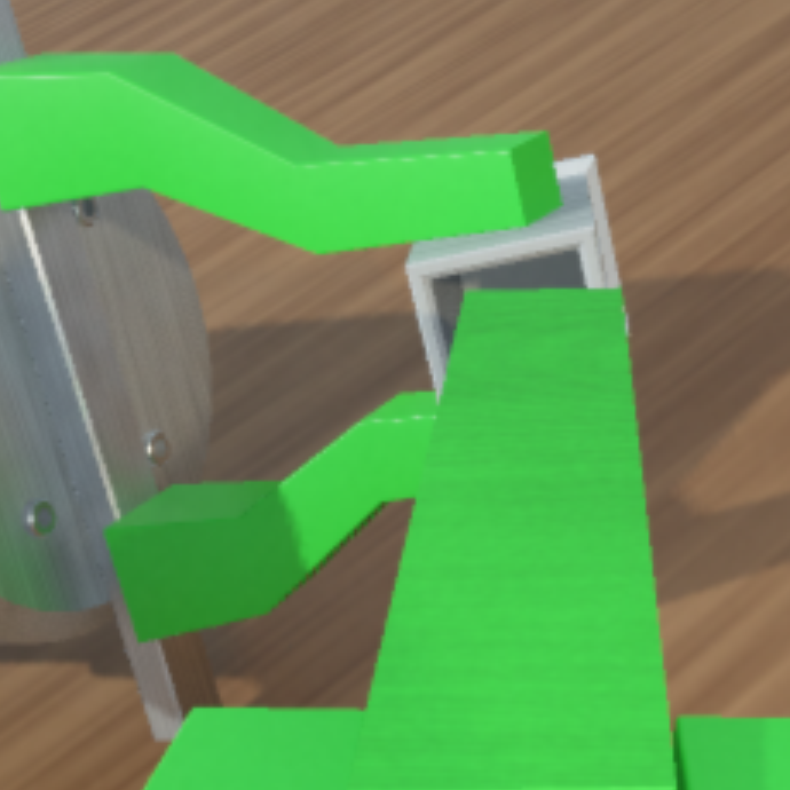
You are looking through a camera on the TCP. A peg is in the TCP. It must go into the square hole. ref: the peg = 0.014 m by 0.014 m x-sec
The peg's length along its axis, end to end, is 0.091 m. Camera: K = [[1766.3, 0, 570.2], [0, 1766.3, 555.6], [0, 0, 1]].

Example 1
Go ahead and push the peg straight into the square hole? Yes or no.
No. Twist the peg 10° counterclockwise, as seen from its tail end. Shift the peg 2.6 mm left and 3.8 mm down in the image. Then slide it straight in.
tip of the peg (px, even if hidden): [545, 363]
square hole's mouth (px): [520, 338]
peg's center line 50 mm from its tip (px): [535, 573]
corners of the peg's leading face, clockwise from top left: [471, 295], [615, 292], [617, 429], [477, 432]
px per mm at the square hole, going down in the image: 9.3
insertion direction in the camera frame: [-0.02, -0.35, 0.94]
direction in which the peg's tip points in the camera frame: [0.00, -0.38, 0.93]

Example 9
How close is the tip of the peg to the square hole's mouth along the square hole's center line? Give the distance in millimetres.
Unclear from nearly end-on: probably 22 to 42 mm. A look from the side would settle it.
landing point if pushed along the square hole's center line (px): [544, 303]
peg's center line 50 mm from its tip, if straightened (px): [548, 551]
